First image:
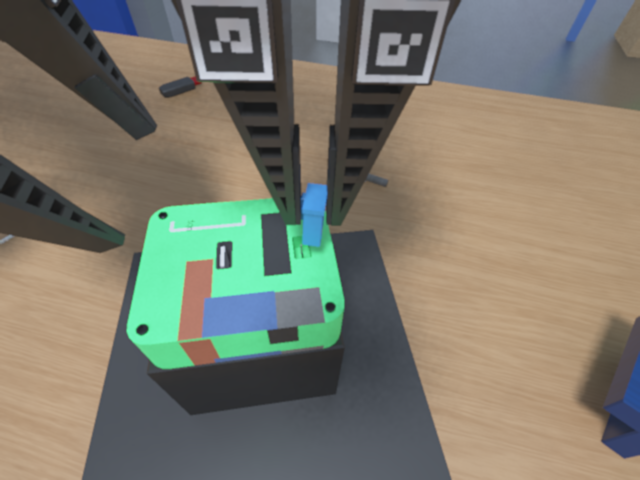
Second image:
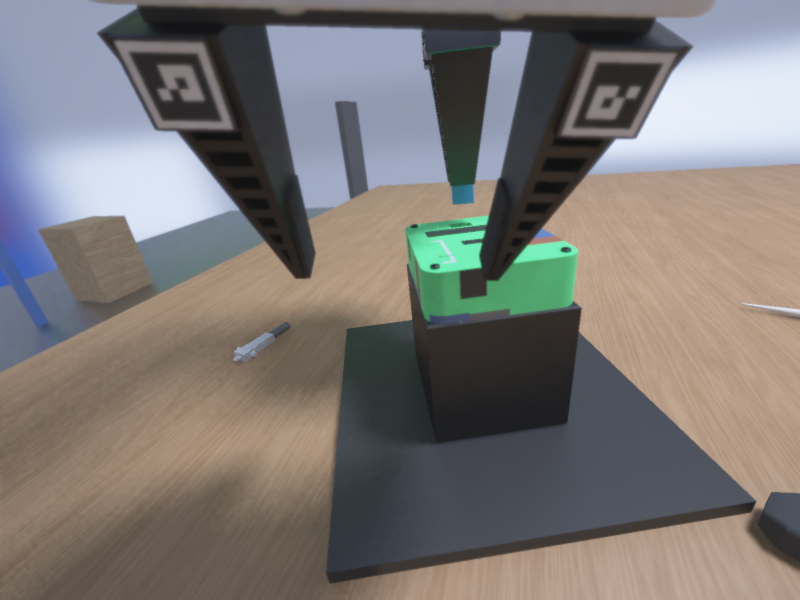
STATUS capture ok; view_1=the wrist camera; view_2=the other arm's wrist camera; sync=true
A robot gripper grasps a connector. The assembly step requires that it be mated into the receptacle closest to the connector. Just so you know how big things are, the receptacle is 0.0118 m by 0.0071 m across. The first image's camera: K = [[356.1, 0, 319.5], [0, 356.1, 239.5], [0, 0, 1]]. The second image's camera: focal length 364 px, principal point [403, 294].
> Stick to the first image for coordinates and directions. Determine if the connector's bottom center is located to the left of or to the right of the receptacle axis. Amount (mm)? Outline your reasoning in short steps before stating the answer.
Bottom at [313, 234], receptacle at [301, 246]
Gap along the axis ≈ 10.6 mm
Pushed straight in, it lands at [312, 251]
Its miss has a component of 11.2 px to the right
Scale that way ≈ 2.47 px/mm
Offset = 11.2 / 2.47 = 4.5 mm
=> right, 4.5 mm
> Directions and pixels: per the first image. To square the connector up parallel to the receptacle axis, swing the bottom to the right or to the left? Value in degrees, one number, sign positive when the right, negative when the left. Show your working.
Bottom at [313, 234]
10 mm back along its center line: [314, 216]
If it were straight, that would be at [313, 216]
The difference has a component of 1.2 px to the right
At about 2.79 px/mm, that's 1.2 / 2.79 = 0.4 mm
Its back end leans asin(0.4 / 10) = 2° that way, so its bottom points to the left
=> 2
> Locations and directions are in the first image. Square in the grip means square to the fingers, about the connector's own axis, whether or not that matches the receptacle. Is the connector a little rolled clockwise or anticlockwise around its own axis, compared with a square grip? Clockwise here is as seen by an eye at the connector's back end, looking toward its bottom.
clockwise
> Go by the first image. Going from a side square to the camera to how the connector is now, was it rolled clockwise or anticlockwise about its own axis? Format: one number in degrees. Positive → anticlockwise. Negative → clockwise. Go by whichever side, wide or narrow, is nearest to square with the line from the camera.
-4
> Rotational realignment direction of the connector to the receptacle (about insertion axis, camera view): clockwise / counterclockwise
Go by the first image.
counterclockwise
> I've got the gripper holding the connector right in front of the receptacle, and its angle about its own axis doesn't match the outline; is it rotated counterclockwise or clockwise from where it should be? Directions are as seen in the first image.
It's rotated 15° clockwise from where it should be.
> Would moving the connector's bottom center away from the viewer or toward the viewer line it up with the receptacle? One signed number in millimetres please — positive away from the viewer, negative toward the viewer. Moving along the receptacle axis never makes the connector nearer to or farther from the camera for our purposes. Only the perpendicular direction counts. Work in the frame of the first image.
2.3
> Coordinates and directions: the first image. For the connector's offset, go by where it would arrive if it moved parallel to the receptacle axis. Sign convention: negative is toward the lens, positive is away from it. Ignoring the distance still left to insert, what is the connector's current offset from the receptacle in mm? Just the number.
-2.3
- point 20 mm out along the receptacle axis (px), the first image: [300, 213]
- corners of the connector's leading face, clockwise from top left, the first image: [306, 222], [323, 224], [320, 247], [302, 244]
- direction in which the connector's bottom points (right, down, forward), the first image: [-0.06, 0.64, 0.77]
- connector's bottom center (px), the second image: [463, 203]
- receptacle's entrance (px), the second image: [460, 224]
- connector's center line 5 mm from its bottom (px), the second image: [462, 193]
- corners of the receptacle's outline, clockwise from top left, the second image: [448, 224], [469, 222], [473, 225], [451, 227]
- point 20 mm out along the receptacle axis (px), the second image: [459, 186]
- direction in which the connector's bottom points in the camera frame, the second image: [0.10, 0.92, 0.39]
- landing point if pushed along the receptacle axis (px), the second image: [463, 222]
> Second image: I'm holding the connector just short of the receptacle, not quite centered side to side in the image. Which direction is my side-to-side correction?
Leftward.
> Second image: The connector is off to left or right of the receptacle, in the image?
Right
